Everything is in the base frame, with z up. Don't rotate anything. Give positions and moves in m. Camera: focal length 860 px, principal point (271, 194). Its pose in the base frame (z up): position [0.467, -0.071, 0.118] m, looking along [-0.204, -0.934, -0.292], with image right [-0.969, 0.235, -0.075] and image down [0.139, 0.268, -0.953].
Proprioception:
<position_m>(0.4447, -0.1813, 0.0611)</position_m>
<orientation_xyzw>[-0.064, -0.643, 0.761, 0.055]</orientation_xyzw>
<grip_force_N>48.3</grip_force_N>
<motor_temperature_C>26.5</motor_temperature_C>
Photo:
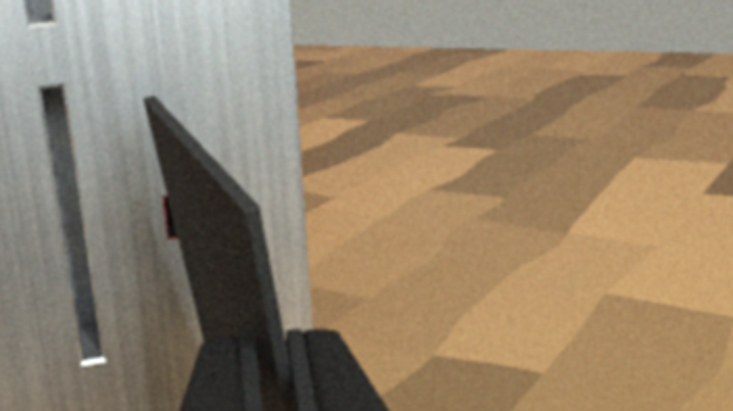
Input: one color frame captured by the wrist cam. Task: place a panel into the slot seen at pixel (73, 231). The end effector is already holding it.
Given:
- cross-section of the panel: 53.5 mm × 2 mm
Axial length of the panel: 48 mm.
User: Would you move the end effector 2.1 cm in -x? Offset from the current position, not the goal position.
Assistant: (-0.0210, 0.0000, 0.0000)
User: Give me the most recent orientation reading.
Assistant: [-0.064, -0.643, 0.761, 0.055]
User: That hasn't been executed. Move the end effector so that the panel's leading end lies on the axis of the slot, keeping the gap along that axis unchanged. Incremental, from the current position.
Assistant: (0.0193, 0.0000, -0.0008)
